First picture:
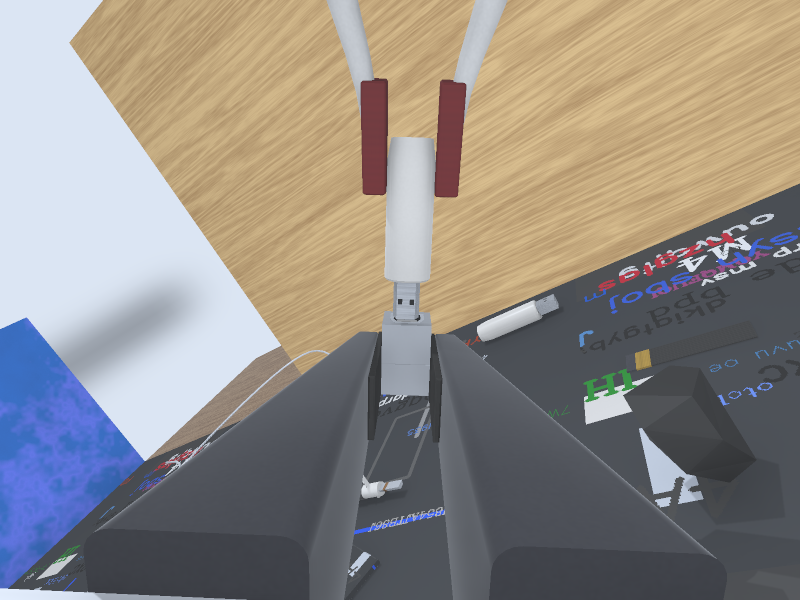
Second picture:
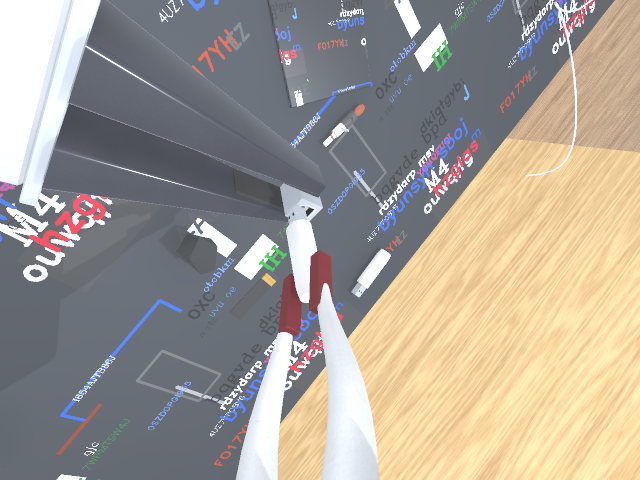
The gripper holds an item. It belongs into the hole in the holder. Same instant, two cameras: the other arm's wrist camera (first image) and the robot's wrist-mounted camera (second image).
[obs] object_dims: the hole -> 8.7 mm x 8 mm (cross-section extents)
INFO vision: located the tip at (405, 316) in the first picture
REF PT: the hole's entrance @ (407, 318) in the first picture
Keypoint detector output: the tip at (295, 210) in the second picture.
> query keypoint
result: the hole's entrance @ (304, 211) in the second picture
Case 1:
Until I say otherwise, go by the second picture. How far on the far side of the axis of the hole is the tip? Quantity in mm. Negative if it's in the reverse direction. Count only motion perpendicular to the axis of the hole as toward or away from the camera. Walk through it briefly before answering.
The second picture: tip at (295, 210), hole at (304, 211)
The first picture: tip at (405, 316), hole at (407, 318)
Let g be the gap along the axis, d the offset away from the second picture's camera, and s the offset to the right in the second picture
s ≈ -4.7 mm
In the second picture it looks -1.6 mm out along the axis: 0.73 g + 0.68 d + 0.01 s = -1.6
In the first picture it looks -0.4 mm across the axis (right is positive): 0.7 d - 0.72 s = -0.4
Solving: g = 2.9 mm, d = -5.4 mm
Final answer: -5.4

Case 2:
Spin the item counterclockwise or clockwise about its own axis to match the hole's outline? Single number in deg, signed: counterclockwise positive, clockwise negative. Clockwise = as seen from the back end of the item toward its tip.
2
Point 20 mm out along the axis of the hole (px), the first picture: (408, 257)
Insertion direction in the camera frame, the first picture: [-0.02, 0.96, 0.26]
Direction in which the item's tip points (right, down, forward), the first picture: [-0.03, 0.96, 0.26]
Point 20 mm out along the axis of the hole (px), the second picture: (310, 239)
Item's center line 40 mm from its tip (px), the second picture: (307, 272)
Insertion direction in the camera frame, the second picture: [-0.19, -0.77, 0.61]
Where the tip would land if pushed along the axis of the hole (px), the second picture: (294, 207)
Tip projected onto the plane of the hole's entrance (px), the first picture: (405, 325)

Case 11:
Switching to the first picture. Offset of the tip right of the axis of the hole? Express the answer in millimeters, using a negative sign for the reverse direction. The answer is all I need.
-0.4
